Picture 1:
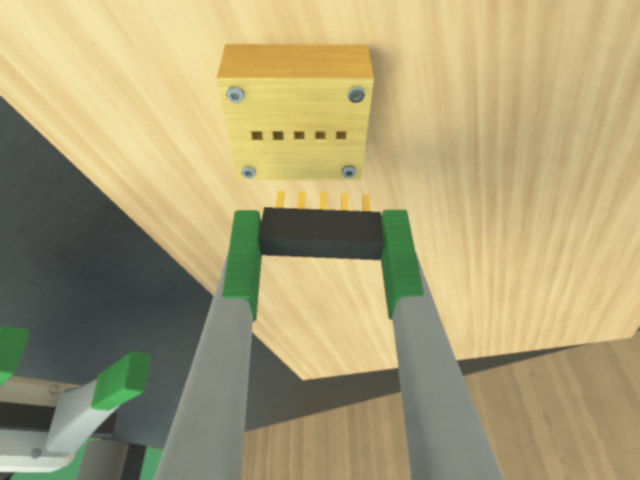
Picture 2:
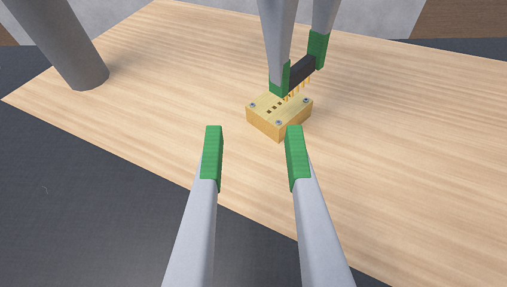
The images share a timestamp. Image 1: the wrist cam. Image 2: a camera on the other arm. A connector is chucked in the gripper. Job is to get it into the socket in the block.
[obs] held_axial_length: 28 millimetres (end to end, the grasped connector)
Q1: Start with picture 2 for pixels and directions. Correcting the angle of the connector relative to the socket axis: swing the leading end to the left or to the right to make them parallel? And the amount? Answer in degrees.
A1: 6° left
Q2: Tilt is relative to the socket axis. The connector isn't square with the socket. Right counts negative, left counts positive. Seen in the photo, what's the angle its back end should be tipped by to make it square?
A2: -6°
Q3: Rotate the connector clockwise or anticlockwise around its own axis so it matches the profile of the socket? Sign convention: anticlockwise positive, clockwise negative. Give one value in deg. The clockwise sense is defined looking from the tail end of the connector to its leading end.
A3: 0
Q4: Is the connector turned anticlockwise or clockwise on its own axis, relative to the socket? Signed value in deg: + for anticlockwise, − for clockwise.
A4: 0
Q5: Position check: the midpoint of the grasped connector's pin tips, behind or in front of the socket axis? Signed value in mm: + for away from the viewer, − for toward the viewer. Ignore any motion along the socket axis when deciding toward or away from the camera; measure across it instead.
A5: -1
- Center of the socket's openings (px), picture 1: [299, 136]
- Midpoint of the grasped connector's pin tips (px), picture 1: [323, 194]
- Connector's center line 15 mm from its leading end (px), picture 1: [321, 222]
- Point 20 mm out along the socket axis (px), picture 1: [298, 172]
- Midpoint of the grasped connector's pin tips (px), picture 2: [297, 91]
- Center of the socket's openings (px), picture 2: [279, 103]
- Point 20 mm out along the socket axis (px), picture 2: [280, 87]
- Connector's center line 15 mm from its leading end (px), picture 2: [297, 78]
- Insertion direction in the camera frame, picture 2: [0.06, 0.60, 0.80]
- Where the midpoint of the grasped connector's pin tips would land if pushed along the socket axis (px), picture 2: [295, 104]
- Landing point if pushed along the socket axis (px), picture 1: [322, 163]
